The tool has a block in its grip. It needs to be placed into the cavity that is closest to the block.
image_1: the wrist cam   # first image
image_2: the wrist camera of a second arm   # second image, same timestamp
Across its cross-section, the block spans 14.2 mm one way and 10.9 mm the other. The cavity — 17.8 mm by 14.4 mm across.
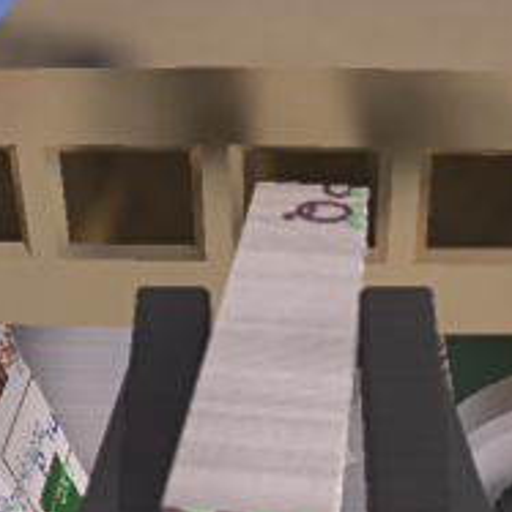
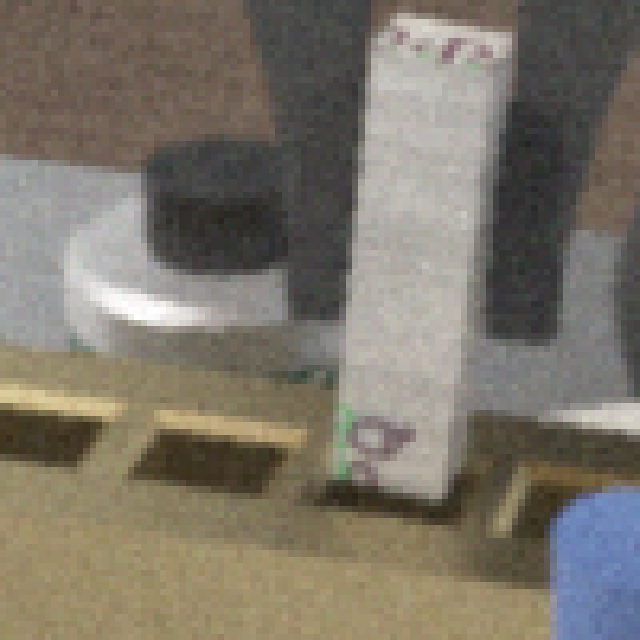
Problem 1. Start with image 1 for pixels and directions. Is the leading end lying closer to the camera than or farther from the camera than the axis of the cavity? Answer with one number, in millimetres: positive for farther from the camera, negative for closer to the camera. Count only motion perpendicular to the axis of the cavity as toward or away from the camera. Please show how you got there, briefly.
Image 1: leading end at [312, 220], cavity at [310, 206]
Image 2: leading end at [397, 467], cavity at [396, 480]
Let g be the gap along the axis, d the offset away from image 1's camera, and s the offset to the right in image 1
s ≈ 0.2 mm
In image 1 it looks 1.8 mm out along the axis: 0.48 g + 0.88 d = 1.8
In image 2 it looks 1.6 mm out along the axis: 0.86 g + 0.5 d + 0.14 s = 1.6
Solving: g = 0.9 mm, d = 1.5 mm
=> 1.5
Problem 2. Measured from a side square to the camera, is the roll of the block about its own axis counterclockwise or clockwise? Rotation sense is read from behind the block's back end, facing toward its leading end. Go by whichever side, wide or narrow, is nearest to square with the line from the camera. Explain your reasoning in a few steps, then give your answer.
Across its leading end, its midline runs from [258, 217] to [366, 223]
Square to the camera, that would run from [258, 210] to [365, 230]
So it's rolled about 8° counterclockwise
=> Counterclockwise
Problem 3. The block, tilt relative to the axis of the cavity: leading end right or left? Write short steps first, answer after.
Leading end at [312, 220]
50 mm back along its center line: [260, 496]
If it were straight, that would be at [305, 492]
The difference has a component of 45.2 px left
At about 11.07 px/mm, that's 45.2 / 11.07 = 4.1 mm
Its back end leans asin(4.1 / 50) = 5° that way, so its leading end points right
=> Right
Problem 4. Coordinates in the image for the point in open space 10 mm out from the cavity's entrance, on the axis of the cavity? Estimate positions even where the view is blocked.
[309, 245]
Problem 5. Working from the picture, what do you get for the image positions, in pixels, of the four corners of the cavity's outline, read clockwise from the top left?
[241, 156], [380, 158], [376, 254], [244, 252]
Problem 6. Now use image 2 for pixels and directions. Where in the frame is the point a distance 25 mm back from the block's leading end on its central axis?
[417, 291]
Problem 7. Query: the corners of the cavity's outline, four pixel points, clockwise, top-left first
[343, 442], [479, 461], [450, 520], [310, 499]
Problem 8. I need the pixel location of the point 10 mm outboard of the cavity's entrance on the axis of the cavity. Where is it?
[396, 410]
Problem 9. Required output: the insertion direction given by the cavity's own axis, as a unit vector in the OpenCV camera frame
[-0.04, 0.89, 0.46]
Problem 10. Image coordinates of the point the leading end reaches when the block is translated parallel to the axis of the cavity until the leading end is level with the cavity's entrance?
[397, 473]
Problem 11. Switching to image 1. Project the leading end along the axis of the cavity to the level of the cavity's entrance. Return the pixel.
[312, 217]
